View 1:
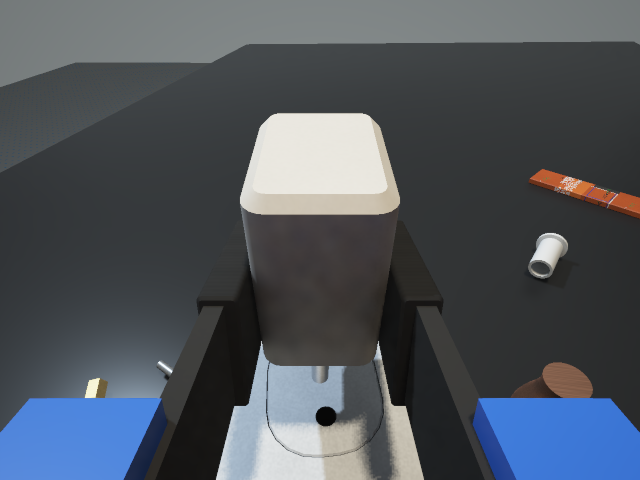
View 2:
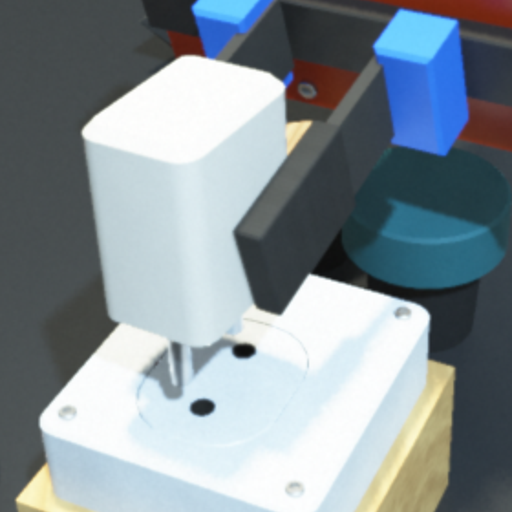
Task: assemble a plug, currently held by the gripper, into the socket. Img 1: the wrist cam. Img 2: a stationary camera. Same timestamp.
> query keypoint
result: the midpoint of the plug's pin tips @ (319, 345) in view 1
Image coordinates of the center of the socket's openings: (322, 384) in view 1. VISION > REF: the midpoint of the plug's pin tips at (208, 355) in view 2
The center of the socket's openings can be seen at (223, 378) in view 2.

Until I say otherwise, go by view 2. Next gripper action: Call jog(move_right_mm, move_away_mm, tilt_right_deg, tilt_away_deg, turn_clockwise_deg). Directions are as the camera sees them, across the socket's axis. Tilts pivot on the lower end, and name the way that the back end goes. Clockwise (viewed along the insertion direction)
jog(2.7, 4.2, 1, -4, -5)
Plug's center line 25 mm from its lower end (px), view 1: (319, 281)
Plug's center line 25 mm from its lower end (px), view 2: (199, 254)
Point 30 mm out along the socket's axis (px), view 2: (215, 268)
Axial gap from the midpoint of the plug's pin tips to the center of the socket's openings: 10.7 mm
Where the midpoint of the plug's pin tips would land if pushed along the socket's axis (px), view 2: (211, 393)
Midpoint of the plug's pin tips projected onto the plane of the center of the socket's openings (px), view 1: (321, 368)
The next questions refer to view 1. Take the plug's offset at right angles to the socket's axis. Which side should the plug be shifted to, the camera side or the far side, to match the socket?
The camera side, 5.0 mm.
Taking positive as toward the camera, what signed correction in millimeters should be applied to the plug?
+5.0 mm
